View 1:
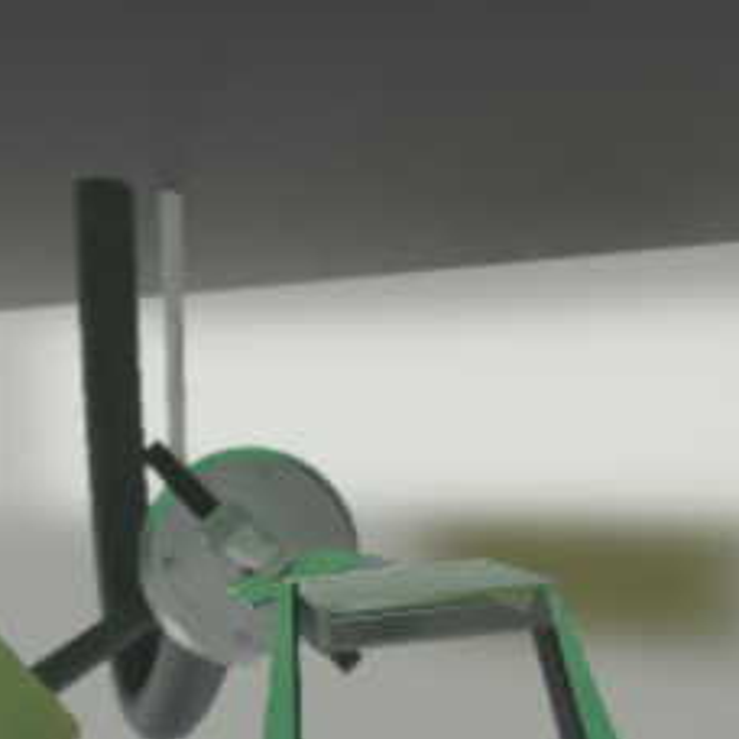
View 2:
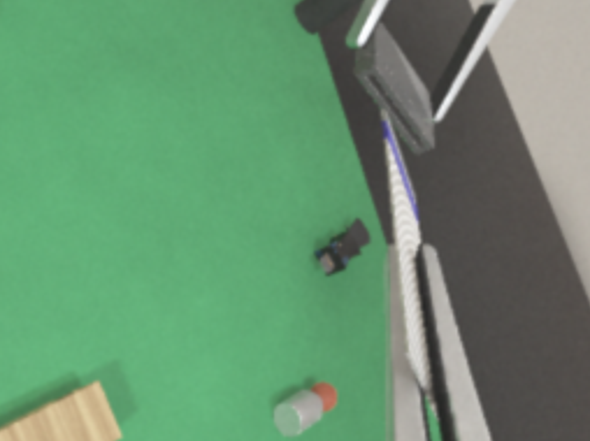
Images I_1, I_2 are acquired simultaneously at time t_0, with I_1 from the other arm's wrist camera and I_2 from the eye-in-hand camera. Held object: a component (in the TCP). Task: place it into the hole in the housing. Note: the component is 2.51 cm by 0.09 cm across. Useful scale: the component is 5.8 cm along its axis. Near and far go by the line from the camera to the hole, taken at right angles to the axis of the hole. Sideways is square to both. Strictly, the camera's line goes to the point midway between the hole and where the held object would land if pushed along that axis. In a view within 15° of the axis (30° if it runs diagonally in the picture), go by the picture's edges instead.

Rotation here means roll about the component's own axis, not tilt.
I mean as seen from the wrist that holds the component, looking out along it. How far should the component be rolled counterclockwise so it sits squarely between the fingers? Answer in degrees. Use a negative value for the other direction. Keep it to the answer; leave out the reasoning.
-23

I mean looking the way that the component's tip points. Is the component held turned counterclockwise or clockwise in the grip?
counterclockwise
